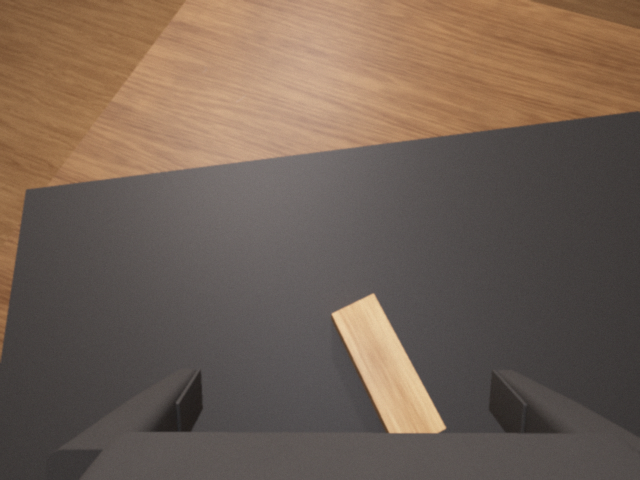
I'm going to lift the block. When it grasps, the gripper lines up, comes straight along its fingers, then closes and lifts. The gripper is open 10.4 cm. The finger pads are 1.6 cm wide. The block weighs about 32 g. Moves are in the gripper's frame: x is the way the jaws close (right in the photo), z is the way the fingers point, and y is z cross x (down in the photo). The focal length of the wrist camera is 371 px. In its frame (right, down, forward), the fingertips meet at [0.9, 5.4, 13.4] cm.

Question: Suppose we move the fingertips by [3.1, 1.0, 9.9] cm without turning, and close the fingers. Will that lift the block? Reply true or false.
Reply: false

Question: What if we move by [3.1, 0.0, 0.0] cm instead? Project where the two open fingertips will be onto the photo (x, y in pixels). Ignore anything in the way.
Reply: [287, 388] and [575, 390]

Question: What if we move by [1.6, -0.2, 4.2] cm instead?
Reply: [263, 335] and [483, 336]

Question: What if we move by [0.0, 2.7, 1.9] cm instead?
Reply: [219, 421] and [464, 422]

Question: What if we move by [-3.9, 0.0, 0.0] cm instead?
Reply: [94, 388] and [382, 389]

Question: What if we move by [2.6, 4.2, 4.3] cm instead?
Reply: [285, 419] and [496, 419]

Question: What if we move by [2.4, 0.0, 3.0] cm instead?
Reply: [277, 351] and [512, 352]
